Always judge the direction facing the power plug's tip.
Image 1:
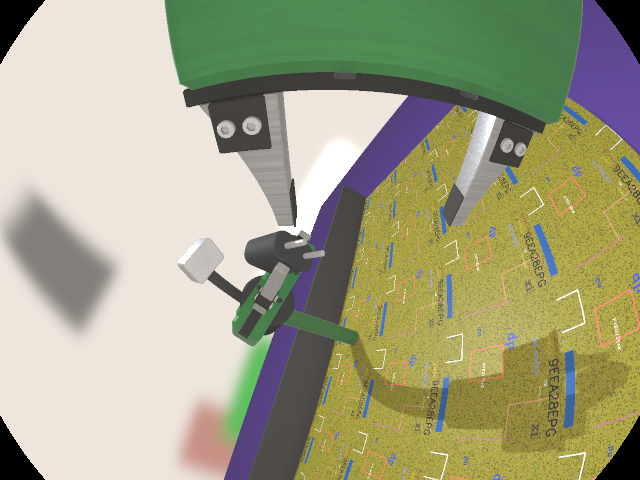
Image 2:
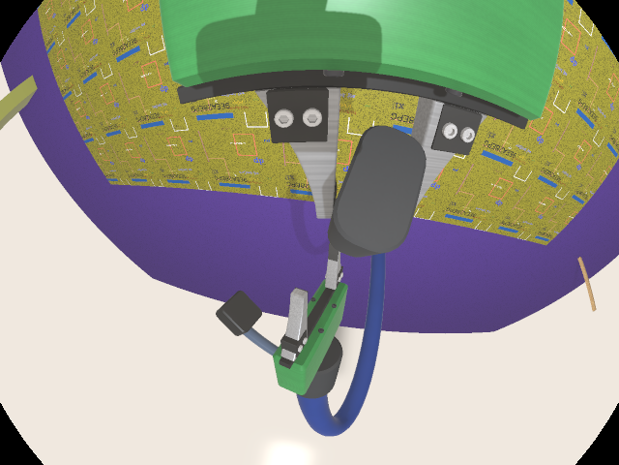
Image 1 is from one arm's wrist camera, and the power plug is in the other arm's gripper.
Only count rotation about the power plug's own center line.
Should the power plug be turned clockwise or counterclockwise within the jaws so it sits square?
clockwise
